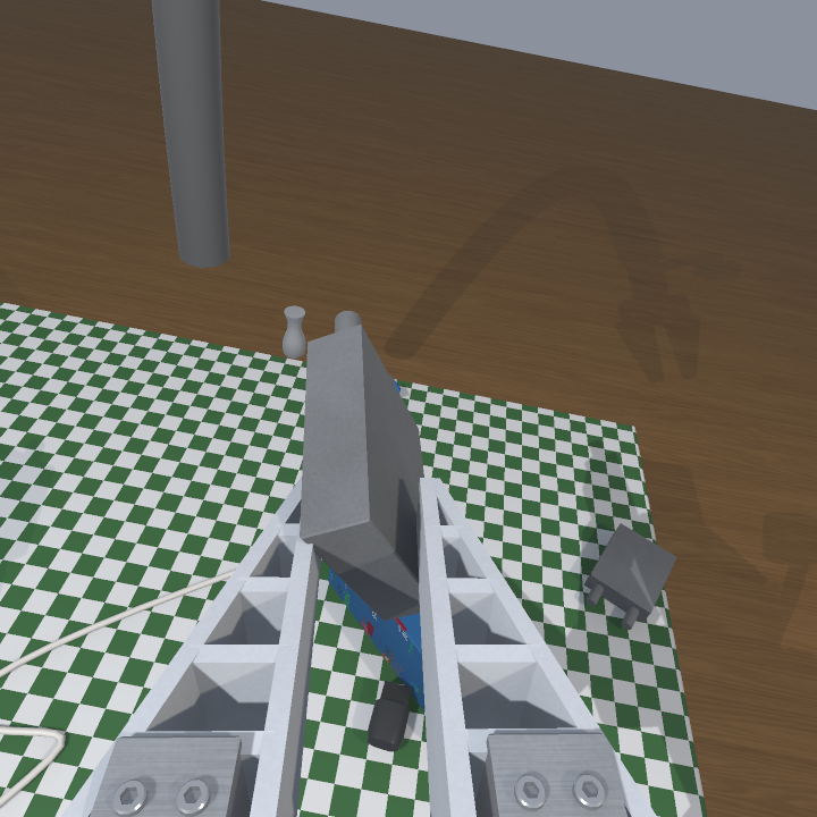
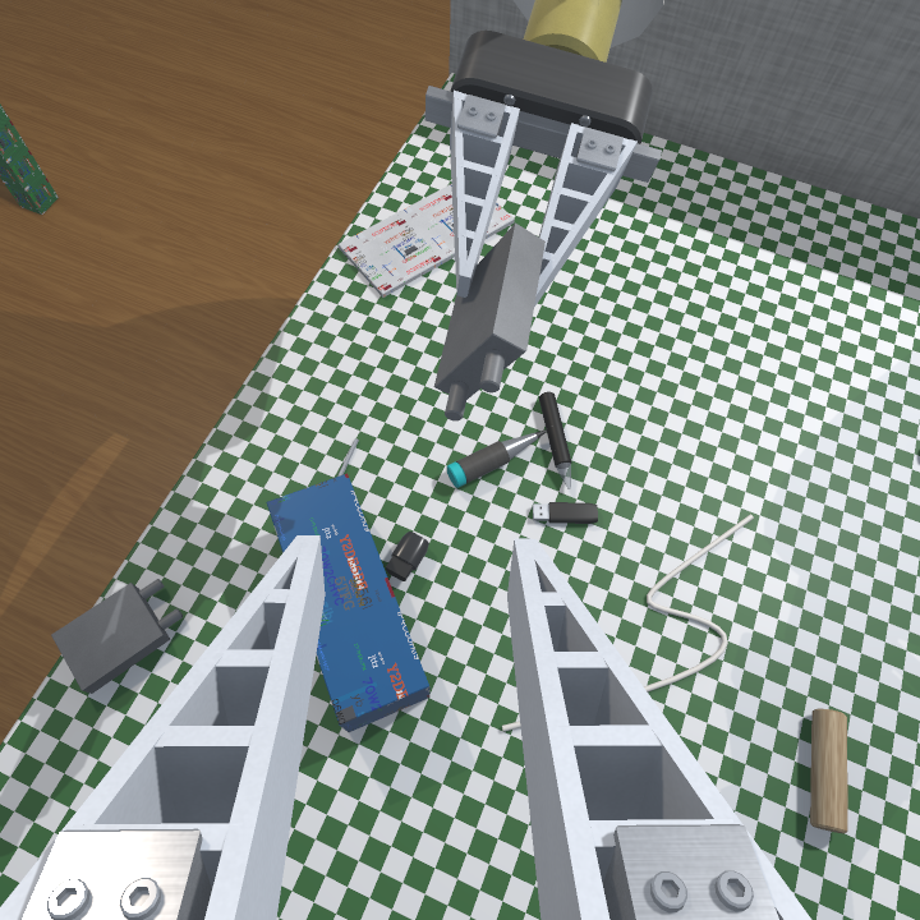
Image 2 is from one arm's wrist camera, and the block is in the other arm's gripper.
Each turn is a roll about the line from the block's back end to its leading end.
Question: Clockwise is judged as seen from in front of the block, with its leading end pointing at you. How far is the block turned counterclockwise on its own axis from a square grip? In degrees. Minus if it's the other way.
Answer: -23

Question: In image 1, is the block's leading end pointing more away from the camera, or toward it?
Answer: Away

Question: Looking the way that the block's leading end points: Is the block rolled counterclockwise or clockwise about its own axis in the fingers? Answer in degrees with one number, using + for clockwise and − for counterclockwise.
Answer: -23

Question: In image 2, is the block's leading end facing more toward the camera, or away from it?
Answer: Toward
